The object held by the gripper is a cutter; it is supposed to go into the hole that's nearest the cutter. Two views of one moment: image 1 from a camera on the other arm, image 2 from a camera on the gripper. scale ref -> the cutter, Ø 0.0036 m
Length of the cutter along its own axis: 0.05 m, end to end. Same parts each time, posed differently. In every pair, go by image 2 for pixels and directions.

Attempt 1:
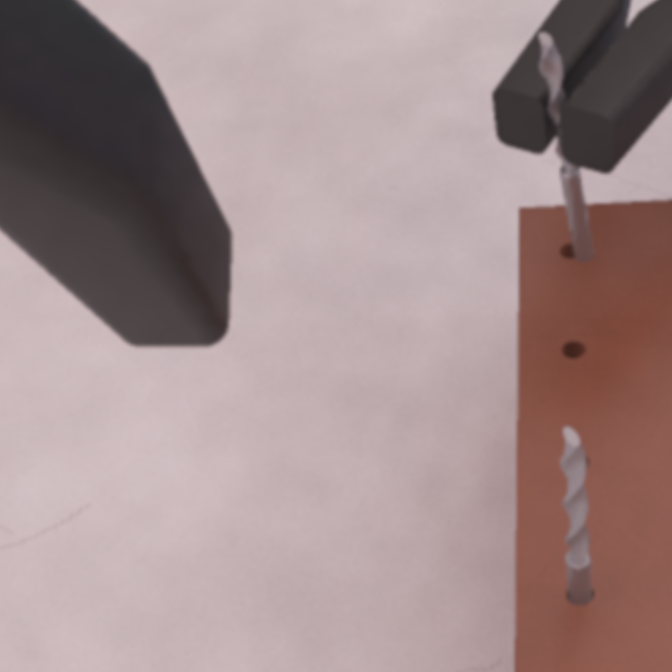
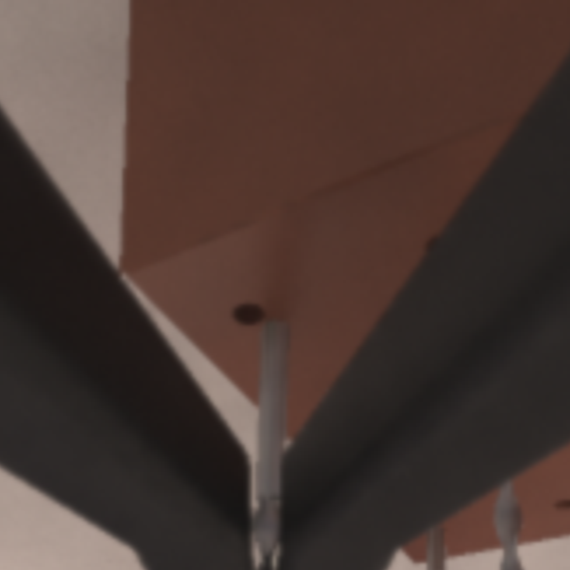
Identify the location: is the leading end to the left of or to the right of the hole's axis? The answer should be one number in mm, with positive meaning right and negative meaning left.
+3
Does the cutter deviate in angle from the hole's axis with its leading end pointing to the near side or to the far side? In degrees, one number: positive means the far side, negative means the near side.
-7
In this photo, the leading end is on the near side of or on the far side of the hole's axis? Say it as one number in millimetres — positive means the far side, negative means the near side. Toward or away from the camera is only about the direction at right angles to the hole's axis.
+1
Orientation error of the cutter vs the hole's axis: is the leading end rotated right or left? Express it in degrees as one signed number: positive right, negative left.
+2
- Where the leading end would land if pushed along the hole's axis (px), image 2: (275, 319)

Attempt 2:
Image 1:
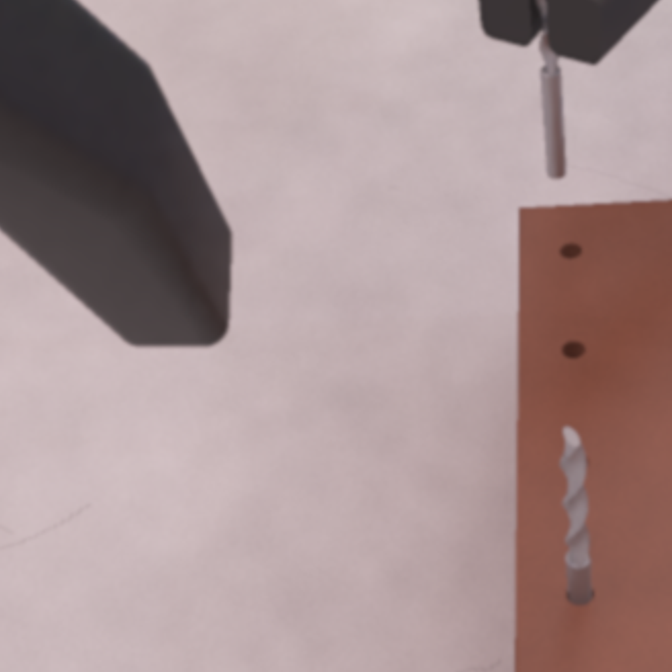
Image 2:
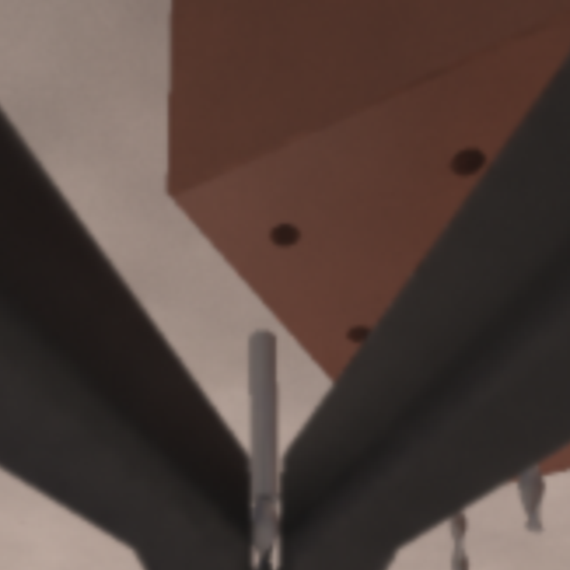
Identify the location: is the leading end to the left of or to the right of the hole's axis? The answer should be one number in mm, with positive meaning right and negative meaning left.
-3
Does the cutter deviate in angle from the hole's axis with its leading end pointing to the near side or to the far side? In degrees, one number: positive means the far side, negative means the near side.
-1
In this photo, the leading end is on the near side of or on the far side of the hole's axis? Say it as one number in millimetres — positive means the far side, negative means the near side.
-2
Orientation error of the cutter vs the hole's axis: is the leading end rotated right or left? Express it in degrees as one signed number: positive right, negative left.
-1
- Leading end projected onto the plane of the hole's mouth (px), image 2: (262, 227)

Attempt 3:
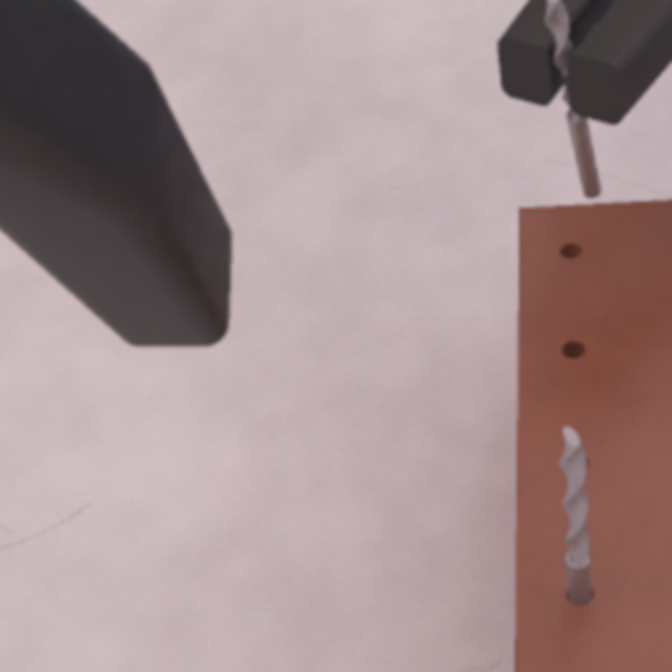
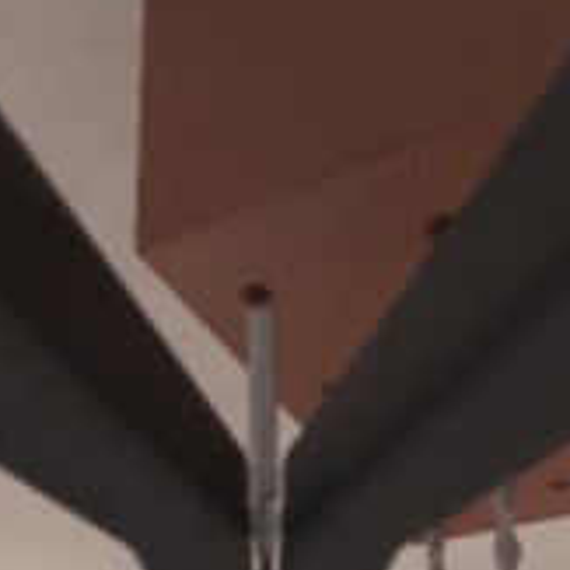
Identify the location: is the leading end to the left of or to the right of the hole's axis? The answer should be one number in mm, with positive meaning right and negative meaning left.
+1
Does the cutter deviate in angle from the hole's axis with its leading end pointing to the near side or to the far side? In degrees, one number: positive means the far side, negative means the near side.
-15
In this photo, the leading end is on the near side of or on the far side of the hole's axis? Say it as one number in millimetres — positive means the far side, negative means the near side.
-8
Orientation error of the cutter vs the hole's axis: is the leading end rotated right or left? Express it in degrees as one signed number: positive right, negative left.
-1
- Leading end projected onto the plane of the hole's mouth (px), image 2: (262, 252)

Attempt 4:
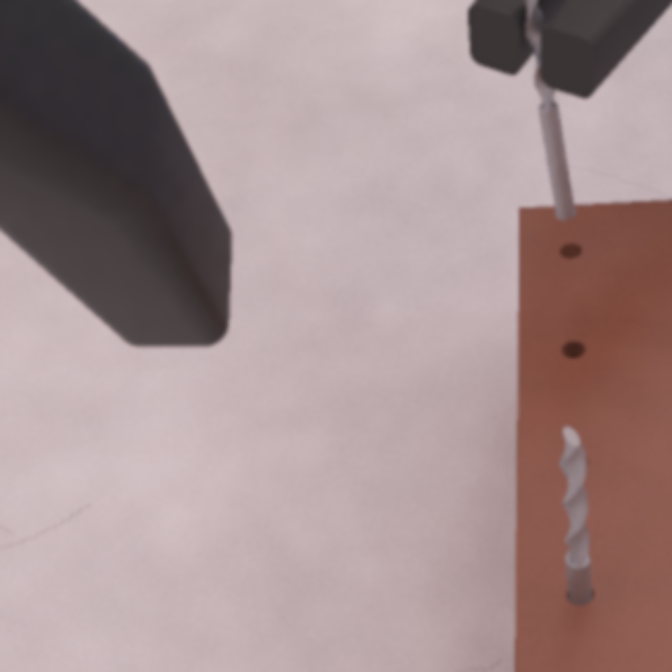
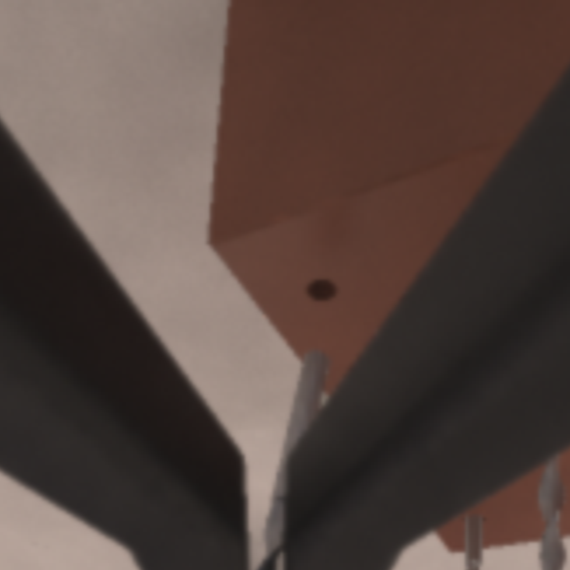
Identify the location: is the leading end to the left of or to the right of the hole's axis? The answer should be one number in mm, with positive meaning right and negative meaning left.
0
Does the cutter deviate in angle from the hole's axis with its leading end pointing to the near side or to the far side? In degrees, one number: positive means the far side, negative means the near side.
+4
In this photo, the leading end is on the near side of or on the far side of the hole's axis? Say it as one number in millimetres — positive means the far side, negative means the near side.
+1
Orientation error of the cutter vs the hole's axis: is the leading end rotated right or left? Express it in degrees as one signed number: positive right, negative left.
+8
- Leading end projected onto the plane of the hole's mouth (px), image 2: (320, 296)
